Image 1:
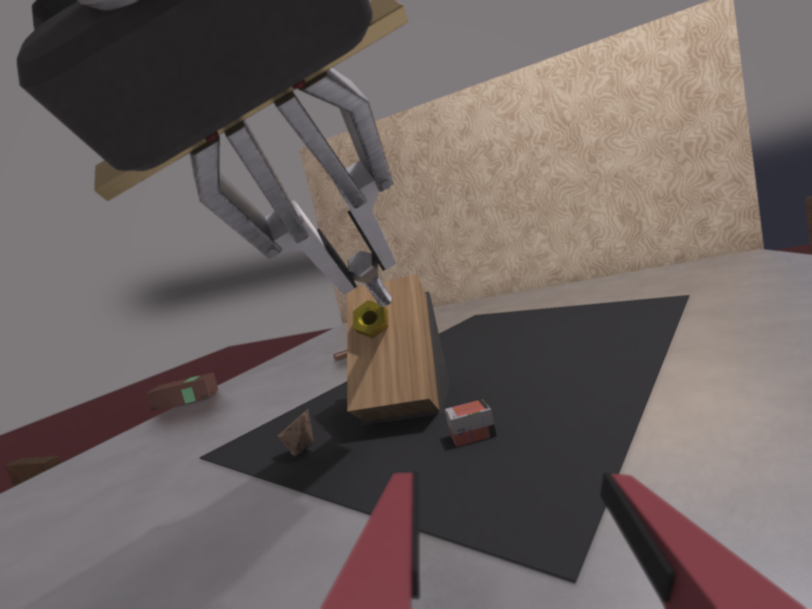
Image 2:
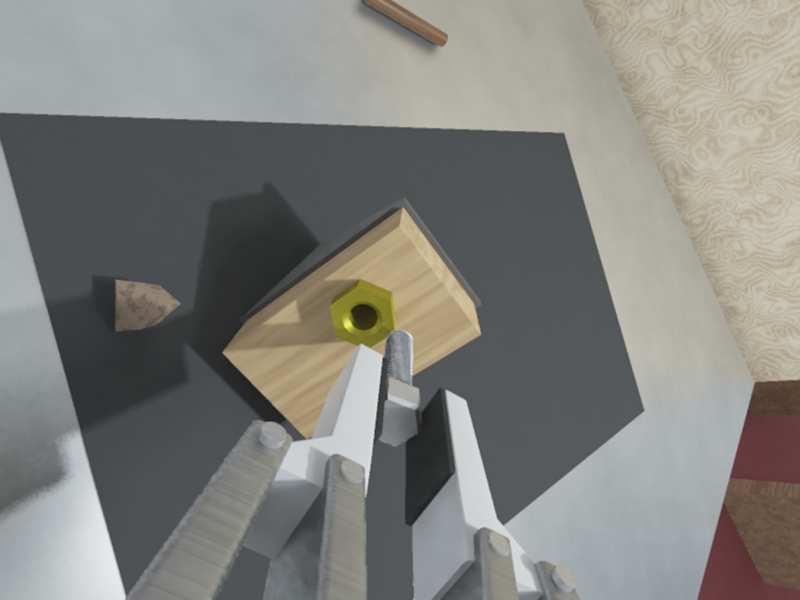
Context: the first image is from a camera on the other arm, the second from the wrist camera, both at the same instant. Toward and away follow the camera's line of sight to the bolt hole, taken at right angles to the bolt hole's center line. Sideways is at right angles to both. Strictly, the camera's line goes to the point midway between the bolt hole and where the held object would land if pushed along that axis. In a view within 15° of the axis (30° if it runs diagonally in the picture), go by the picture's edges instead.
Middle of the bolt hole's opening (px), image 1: (368, 316)
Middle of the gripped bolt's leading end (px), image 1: (385, 300)
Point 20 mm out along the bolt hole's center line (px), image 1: (357, 302)
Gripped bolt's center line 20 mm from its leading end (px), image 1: (375, 285)
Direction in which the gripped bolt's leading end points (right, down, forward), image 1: [0.26, 0.45, 0.85]
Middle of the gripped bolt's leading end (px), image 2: (399, 341)
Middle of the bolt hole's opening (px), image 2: (362, 319)
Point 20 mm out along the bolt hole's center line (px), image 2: (355, 345)
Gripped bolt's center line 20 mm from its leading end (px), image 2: (396, 371)
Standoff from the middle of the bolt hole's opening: 4 mm
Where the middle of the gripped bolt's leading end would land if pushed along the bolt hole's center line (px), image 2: (400, 336)
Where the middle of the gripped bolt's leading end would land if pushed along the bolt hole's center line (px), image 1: (386, 303)
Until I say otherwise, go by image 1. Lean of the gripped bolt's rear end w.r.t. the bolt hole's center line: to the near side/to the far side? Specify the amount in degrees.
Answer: 1° to the near side
